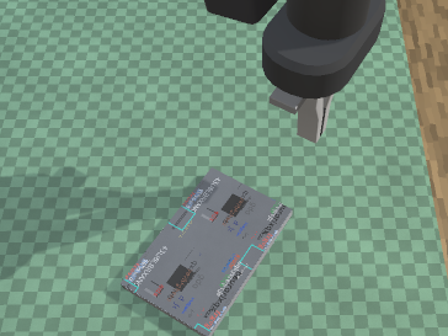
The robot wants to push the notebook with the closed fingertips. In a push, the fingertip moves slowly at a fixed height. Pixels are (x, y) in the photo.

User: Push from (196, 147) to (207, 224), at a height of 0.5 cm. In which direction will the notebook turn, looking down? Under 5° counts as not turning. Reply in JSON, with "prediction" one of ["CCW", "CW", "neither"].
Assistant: {"prediction": "CW"}
